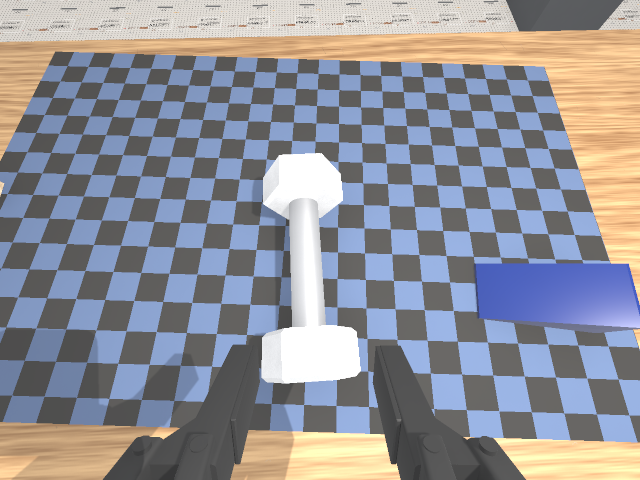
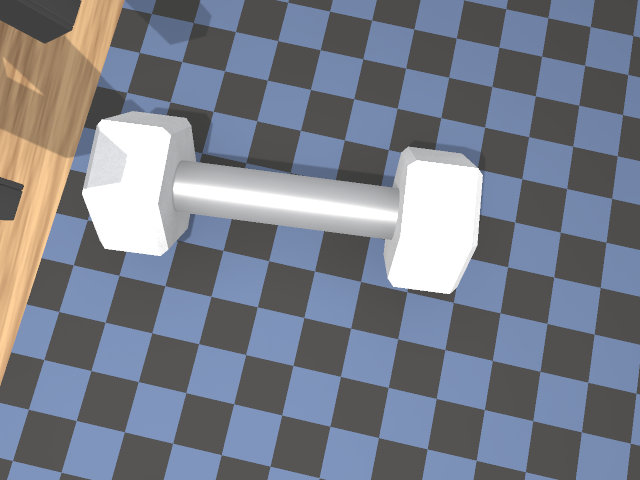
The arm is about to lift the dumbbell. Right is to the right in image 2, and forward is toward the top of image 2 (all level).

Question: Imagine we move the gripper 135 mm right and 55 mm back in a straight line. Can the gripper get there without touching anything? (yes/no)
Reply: yes
